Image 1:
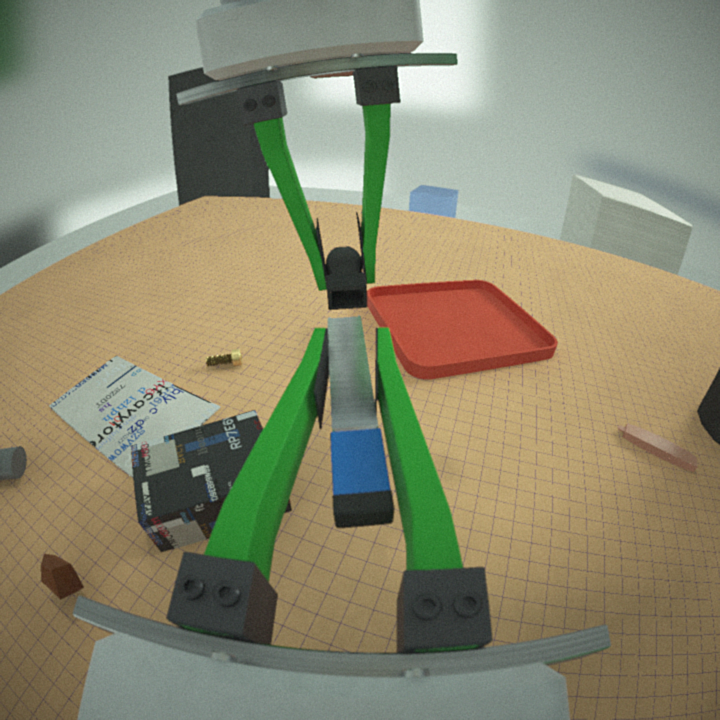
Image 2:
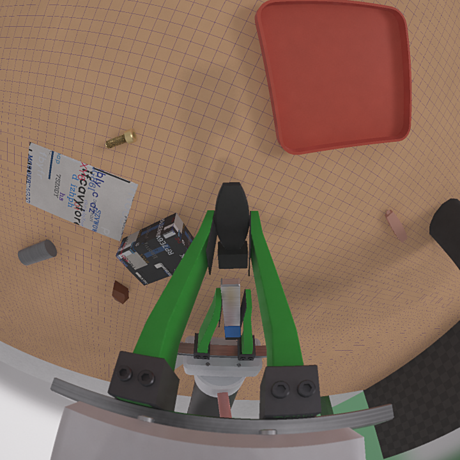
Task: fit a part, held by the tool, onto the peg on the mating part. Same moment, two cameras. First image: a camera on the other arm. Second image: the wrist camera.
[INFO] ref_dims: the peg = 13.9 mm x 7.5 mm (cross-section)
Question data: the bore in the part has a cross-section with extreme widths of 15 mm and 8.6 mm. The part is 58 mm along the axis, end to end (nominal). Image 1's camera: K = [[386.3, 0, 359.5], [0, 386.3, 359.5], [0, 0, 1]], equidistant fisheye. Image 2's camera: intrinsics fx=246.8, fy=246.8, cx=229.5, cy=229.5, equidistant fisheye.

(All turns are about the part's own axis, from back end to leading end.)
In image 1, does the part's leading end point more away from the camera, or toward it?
Toward

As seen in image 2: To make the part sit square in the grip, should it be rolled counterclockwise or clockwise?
Clockwise
